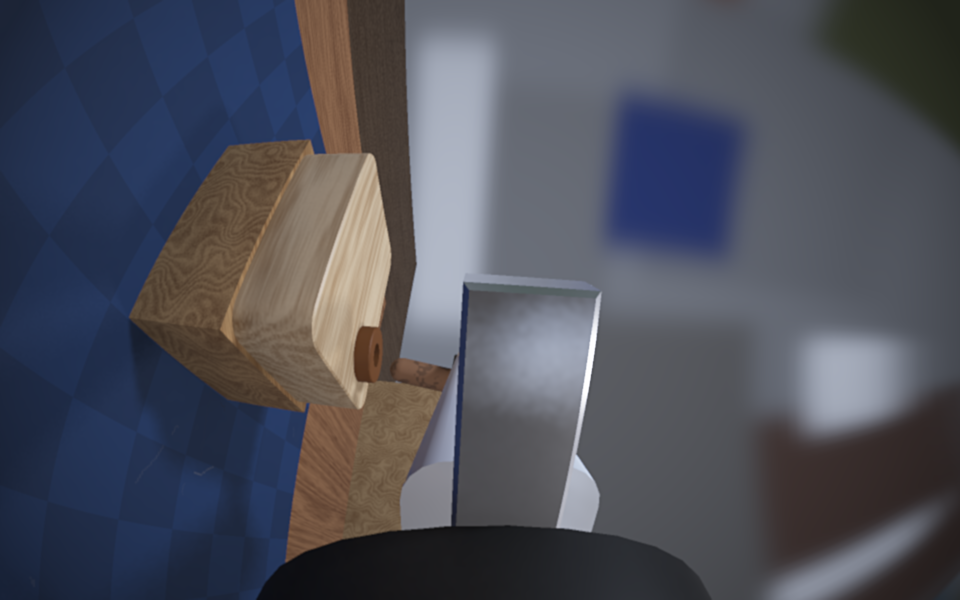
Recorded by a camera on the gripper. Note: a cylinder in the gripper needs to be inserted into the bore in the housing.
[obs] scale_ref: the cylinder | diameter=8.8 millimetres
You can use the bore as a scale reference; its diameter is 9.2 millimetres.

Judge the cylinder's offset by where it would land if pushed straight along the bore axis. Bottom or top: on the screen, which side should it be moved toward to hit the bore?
top

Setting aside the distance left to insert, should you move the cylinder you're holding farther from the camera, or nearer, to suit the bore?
Farther

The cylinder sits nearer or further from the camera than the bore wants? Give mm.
Nearer, 10.4 mm.

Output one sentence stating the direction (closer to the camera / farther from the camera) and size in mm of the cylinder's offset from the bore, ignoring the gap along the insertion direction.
The cylinder is 10.4 mm closer to the camera.

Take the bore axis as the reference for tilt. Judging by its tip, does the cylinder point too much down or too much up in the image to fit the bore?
up

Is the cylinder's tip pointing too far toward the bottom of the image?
No

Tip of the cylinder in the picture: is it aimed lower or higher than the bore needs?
higher
